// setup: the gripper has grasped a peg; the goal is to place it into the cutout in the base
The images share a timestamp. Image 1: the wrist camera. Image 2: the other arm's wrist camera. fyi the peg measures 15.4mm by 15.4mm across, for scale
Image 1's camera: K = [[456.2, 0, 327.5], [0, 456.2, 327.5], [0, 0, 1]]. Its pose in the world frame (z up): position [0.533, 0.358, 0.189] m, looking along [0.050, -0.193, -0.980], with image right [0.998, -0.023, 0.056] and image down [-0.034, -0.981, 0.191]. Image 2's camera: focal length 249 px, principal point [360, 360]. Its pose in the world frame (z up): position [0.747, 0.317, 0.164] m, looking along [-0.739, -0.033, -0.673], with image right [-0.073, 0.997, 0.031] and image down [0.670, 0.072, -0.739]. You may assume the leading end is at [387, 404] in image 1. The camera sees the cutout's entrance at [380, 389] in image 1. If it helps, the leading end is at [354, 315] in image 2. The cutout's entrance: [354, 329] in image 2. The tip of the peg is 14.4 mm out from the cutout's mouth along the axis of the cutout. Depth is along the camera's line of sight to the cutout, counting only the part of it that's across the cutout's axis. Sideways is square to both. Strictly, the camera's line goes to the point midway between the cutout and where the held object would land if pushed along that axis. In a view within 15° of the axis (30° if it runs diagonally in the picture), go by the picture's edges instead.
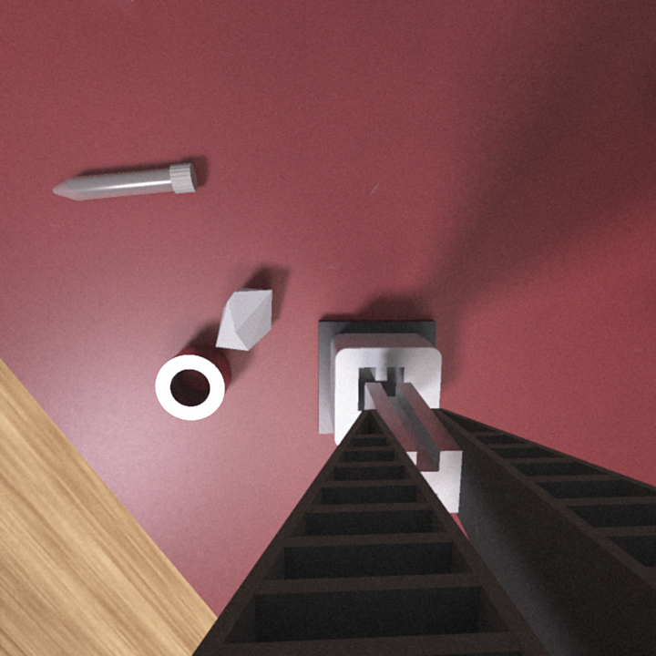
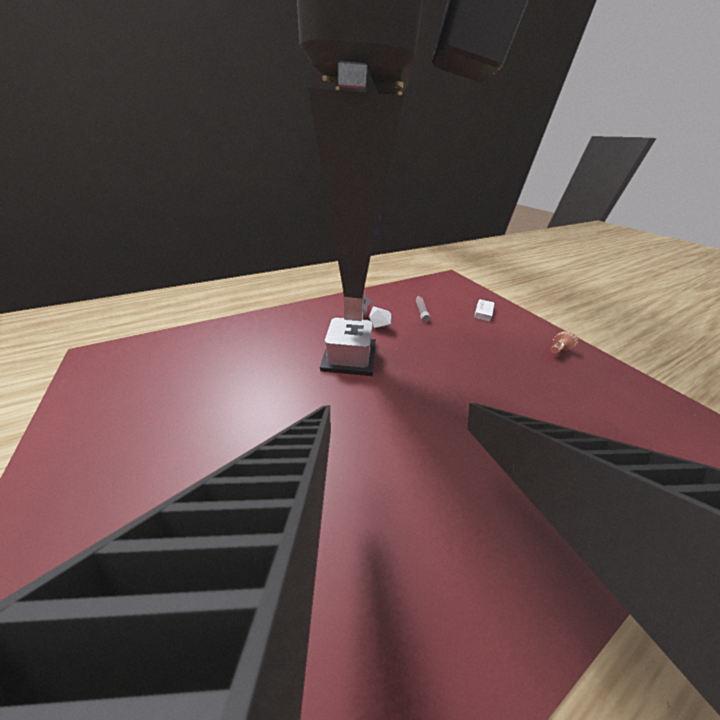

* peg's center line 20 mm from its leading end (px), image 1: [399, 428]
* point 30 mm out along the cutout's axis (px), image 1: [397, 421]
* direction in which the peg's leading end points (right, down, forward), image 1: [-0.05, -0.19, 0.98]
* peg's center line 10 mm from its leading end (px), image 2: [354, 305]
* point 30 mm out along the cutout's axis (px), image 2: [354, 300]
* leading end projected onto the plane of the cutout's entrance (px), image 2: [353, 329]
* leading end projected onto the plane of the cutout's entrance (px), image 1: [380, 390]
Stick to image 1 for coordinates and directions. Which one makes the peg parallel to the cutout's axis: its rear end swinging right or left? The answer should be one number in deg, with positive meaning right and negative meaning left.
0
